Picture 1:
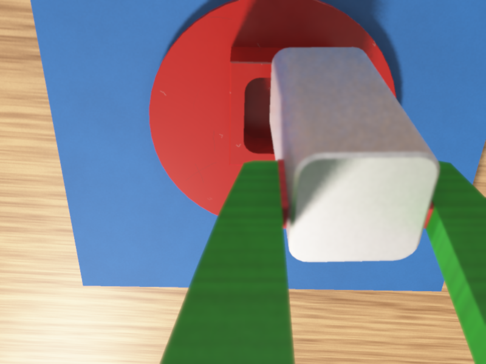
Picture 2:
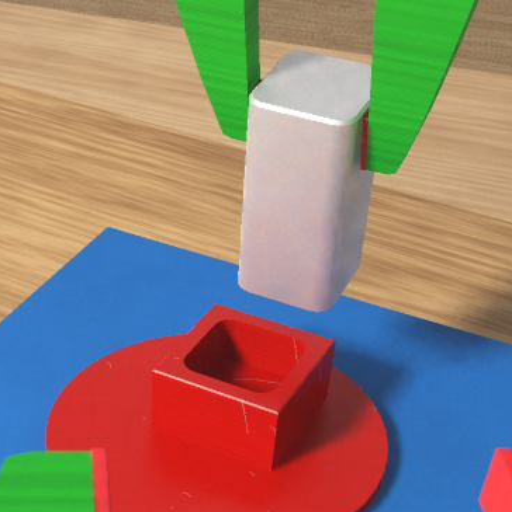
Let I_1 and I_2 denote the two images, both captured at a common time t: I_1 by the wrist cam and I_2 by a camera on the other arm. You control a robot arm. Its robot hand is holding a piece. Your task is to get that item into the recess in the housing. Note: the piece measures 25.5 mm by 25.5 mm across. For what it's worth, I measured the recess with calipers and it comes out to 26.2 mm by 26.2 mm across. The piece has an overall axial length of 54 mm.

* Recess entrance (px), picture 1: (284, 117)
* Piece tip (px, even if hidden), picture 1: (316, 91)
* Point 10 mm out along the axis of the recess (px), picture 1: (286, 129)
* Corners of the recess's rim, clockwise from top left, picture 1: (244, 77), (329, 78), (320, 154), (243, 153)
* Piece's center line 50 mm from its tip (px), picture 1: (356, 201)
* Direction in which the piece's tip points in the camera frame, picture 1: [-0.03, -0.57, 0.82]
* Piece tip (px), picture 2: (299, 274)
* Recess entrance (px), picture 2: (244, 354)
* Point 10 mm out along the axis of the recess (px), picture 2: (247, 323)
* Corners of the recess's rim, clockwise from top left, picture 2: (222, 315), (312, 343), (269, 397), (176, 365)
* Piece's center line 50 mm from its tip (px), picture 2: (318, 98)
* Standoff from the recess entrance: 18.4 mm
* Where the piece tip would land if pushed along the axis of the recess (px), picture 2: (291, 333)
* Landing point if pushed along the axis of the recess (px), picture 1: (308, 72)
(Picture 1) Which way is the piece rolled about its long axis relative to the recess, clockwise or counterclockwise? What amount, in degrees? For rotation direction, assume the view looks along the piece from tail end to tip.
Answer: Counterclockwise, 1 degree
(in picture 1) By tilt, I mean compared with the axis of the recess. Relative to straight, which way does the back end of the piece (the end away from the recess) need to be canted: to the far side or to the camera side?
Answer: Camera side
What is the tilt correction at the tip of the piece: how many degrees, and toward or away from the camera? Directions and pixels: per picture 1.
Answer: 6° away from the camera
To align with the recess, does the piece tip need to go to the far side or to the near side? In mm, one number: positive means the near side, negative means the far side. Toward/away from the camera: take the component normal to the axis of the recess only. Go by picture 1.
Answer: -11.7
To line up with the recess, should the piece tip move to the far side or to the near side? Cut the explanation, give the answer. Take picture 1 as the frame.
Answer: Far side
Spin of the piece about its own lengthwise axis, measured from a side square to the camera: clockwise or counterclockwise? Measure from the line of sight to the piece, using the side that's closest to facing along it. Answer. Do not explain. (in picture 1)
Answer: Clockwise
